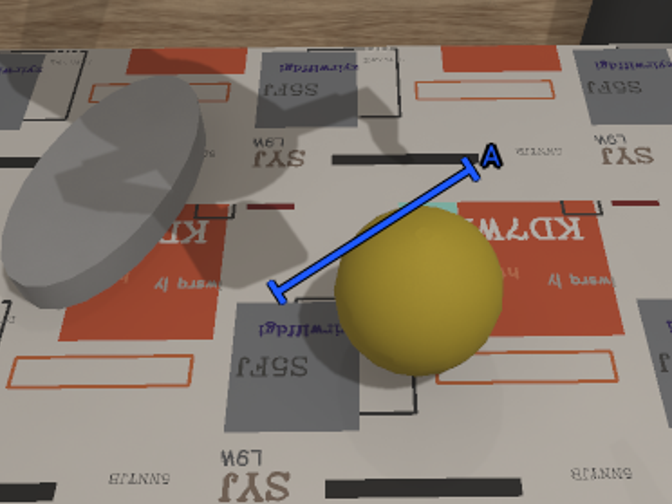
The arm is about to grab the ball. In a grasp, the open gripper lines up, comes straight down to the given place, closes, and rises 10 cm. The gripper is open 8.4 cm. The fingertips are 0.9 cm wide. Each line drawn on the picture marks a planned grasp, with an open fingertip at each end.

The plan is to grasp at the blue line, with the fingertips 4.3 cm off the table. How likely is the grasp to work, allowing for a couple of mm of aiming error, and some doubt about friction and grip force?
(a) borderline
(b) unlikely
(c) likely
b
